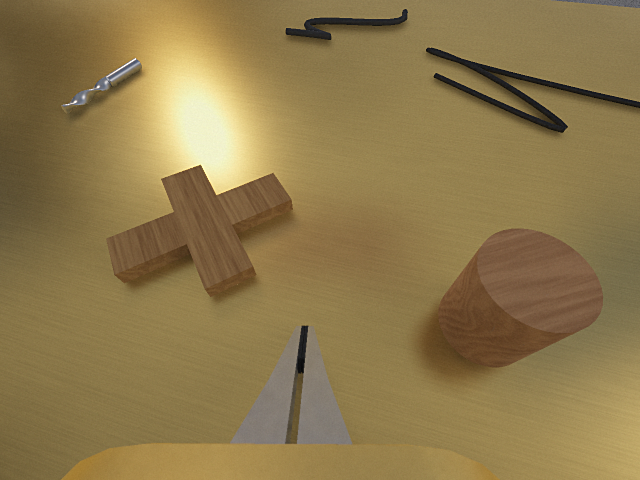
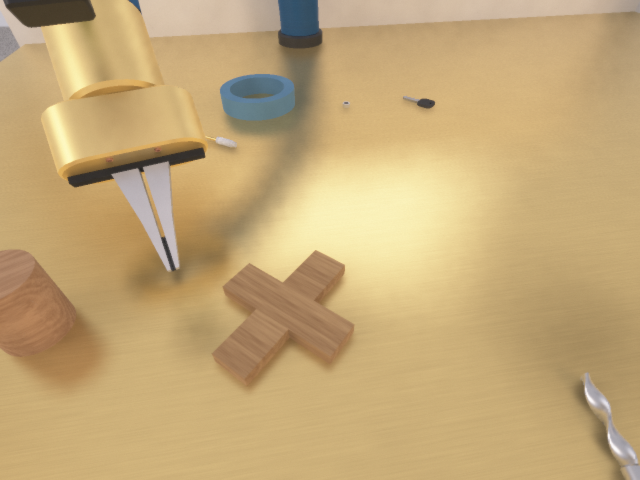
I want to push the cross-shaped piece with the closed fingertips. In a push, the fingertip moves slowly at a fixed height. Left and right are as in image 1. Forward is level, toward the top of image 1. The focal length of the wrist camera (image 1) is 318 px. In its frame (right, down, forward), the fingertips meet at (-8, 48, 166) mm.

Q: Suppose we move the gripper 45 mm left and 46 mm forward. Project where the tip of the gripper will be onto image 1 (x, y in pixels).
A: (233, 256)

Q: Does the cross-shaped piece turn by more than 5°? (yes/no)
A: no

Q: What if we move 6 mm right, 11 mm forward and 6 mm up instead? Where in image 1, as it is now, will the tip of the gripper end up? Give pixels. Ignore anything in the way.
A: (316, 307)

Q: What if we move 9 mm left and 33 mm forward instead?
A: (291, 276)

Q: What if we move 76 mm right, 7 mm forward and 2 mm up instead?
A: (449, 316)
